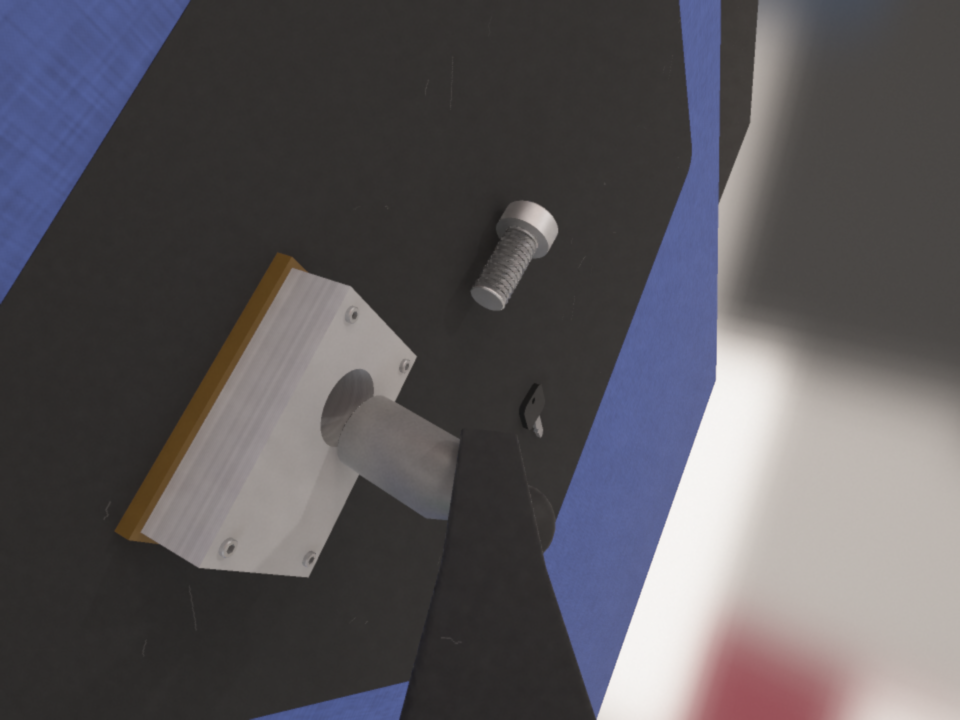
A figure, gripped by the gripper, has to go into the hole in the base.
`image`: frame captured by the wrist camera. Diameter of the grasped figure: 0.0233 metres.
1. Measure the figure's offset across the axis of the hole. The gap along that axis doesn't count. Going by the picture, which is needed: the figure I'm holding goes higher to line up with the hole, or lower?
higher
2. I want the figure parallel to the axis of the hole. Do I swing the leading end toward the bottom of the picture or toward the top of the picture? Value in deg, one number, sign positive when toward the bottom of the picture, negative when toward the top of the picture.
7
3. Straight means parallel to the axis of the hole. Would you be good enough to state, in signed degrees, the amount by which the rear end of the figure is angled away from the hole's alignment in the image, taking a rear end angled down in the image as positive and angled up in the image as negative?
+7°
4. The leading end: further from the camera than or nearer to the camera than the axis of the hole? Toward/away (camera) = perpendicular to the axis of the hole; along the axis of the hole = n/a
Further
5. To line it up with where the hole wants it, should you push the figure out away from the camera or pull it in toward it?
Pull in
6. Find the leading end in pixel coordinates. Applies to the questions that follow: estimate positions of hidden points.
(364, 429)
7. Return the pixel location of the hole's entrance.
(348, 408)
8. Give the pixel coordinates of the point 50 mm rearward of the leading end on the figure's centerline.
(504, 515)
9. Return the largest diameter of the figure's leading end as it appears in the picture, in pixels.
76 px
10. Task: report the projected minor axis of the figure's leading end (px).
36 px
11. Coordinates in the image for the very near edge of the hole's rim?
(327, 398)
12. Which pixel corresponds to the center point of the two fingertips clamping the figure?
(481, 481)
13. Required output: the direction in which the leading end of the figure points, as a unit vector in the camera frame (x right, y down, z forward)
[-0.82, -0.41, 0.39]
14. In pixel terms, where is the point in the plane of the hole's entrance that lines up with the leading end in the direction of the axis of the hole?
(360, 427)
